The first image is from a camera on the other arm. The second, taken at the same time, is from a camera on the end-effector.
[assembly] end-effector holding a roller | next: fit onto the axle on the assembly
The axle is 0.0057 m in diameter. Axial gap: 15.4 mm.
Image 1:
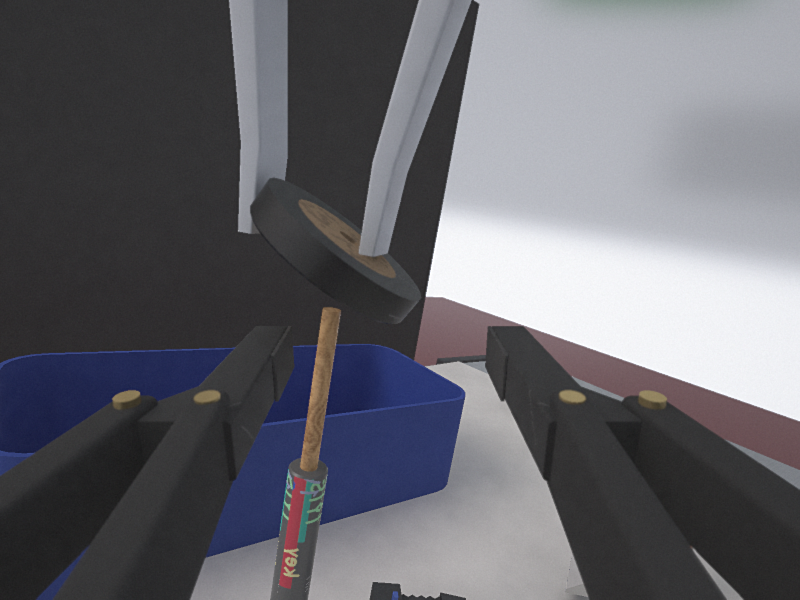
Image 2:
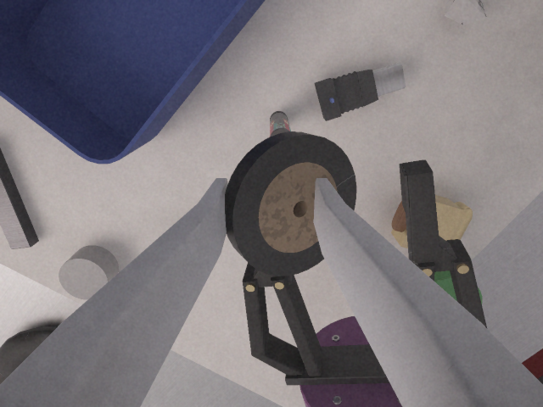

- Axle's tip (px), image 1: [331, 309]
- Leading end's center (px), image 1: [329, 263]
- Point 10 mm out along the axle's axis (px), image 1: [336, 278]
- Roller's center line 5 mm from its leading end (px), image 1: [340, 249]
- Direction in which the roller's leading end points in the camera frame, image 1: [-0.63, 0.75, 0.23]
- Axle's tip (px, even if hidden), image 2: [284, 165]
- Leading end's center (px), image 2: [286, 201]
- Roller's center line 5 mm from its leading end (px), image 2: [294, 205]
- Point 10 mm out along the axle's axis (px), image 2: [285, 172]
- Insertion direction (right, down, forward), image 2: [0.00, -0.36, 0.93]
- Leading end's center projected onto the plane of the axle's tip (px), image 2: [285, 188]
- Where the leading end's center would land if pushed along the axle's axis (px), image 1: [322, 315]

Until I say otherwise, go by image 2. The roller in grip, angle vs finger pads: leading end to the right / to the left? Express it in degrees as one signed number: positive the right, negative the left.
-30

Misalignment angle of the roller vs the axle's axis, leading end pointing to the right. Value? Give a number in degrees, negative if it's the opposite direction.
-30

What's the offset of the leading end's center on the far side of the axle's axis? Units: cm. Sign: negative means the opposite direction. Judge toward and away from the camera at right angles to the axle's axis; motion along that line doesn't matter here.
0.99

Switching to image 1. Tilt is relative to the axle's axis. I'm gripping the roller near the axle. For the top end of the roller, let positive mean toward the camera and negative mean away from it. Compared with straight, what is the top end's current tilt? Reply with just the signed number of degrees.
9

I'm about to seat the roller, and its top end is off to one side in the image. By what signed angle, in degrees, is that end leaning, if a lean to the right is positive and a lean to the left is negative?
29°

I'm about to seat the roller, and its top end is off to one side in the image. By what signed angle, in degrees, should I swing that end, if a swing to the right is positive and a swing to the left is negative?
-29°
